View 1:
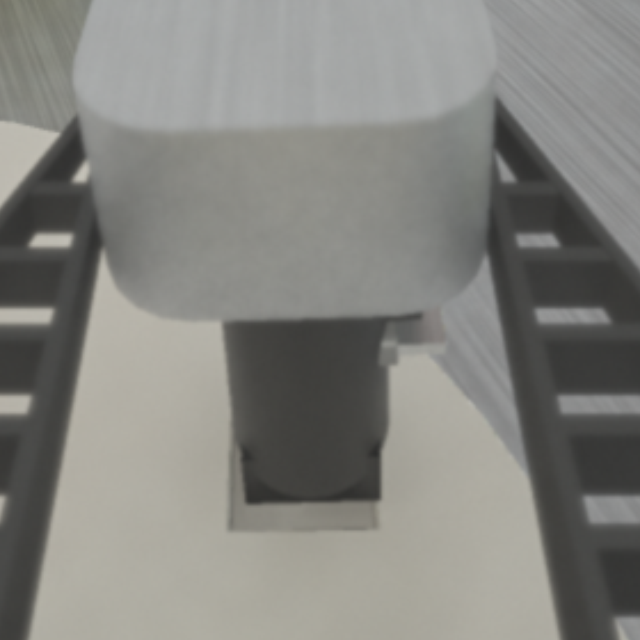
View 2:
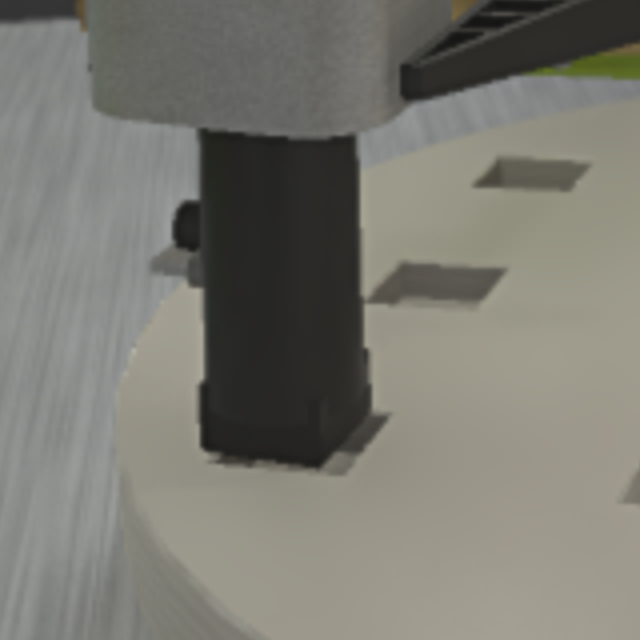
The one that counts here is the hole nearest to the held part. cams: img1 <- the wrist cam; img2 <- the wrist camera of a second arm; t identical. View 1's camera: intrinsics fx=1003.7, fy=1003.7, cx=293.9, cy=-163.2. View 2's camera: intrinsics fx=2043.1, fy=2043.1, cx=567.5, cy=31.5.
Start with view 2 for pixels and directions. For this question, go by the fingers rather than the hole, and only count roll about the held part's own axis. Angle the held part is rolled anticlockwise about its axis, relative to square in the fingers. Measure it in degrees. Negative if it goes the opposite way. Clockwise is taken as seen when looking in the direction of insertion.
0
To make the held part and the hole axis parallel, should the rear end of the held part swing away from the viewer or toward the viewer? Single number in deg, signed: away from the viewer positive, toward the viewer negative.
1
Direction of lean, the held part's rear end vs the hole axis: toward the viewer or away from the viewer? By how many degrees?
Toward, 1°
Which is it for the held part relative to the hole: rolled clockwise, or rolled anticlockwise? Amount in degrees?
Clockwise, 1°
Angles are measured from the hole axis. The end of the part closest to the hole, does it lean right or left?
It leans left.
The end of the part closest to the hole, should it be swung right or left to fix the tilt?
It should be swung right.
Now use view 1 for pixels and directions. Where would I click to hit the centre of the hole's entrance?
[301, 454]
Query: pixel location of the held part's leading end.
[312, 439]
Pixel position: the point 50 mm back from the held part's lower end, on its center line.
[294, 145]
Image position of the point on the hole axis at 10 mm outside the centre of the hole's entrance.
[301, 403]
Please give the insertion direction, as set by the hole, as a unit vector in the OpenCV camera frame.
[0.00, 0.90, 0.44]
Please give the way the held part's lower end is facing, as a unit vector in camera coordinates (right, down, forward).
[0.05, 0.90, 0.44]
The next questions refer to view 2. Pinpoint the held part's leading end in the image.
[287, 433]
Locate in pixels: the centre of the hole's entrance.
[302, 437]
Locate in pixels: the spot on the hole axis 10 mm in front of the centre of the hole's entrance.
[297, 365]
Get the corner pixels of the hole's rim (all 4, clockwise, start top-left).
[267, 402], [390, 413], [341, 474], [211, 461]
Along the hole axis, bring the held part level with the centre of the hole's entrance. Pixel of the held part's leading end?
[288, 440]
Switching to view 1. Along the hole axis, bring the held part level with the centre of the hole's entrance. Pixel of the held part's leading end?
[312, 444]
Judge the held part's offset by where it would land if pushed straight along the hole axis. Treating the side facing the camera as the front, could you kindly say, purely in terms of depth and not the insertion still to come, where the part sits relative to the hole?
Behind it
